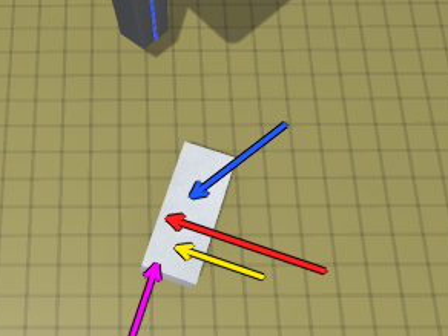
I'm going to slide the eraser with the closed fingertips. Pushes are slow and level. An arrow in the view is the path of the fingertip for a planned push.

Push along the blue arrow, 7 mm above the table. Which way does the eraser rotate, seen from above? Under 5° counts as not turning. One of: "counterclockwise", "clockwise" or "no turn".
counterclockwise
